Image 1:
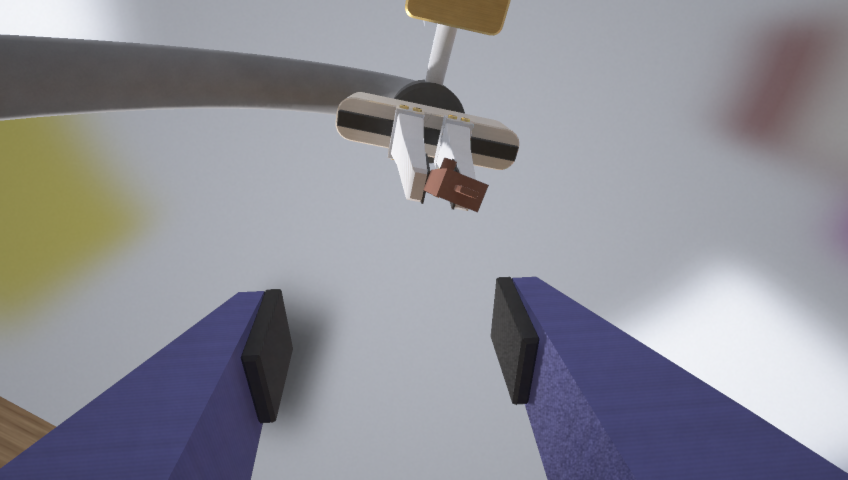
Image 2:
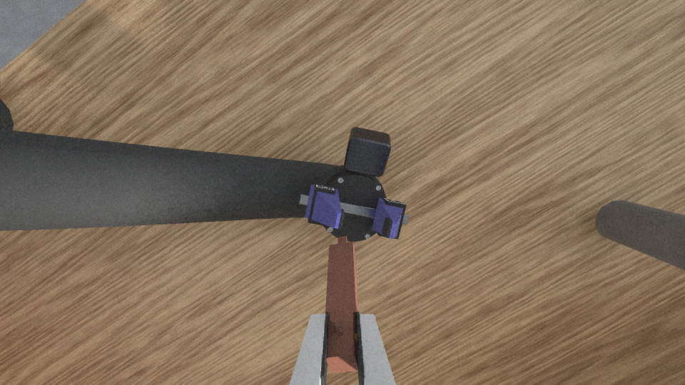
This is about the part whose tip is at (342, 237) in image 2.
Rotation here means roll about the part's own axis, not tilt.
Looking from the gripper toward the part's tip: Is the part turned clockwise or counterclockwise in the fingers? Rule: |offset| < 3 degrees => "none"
counterclockwise
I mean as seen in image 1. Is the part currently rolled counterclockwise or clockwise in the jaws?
clockwise
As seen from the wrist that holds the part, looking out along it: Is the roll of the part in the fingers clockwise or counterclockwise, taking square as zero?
counterclockwise
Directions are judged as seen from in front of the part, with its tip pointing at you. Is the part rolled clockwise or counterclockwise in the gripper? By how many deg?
clockwise, 10.5 degrees
